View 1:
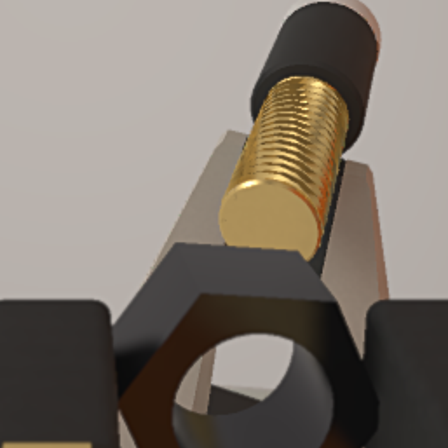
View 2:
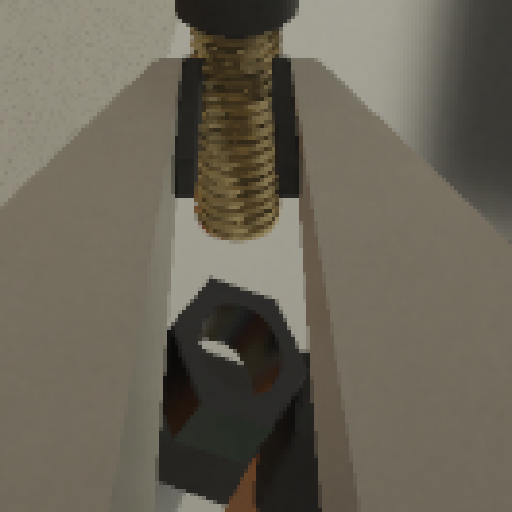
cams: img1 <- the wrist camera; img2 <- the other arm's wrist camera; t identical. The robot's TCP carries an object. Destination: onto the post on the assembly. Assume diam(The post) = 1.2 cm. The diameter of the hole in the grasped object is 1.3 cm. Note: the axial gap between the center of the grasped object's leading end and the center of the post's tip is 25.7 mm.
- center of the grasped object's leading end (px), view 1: (222, 347)
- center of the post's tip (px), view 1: (268, 227)
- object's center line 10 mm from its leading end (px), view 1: (252, 410)
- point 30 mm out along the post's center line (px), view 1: (210, 407)
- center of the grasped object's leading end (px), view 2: (241, 347)
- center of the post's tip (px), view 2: (237, 213)
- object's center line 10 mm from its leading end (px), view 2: (214, 383)
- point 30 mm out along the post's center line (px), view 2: (239, 388)
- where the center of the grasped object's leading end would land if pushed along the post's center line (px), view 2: (240, 198)
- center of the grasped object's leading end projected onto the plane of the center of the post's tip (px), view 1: (270, 204)
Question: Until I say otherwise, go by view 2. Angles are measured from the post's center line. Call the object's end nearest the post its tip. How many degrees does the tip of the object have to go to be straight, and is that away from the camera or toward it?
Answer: 14°, away from the camera
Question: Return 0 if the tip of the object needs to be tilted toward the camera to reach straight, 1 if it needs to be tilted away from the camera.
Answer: 1
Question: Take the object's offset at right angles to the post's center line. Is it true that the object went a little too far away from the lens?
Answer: Yes
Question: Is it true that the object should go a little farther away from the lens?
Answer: No
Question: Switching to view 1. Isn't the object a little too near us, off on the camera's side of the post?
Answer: Yes
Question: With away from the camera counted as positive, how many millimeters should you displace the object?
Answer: 2.9 mm
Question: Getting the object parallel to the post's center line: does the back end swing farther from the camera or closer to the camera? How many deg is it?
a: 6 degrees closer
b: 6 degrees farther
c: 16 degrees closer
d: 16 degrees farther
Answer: d
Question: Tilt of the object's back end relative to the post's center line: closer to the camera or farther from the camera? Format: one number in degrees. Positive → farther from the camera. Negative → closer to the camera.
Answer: -16
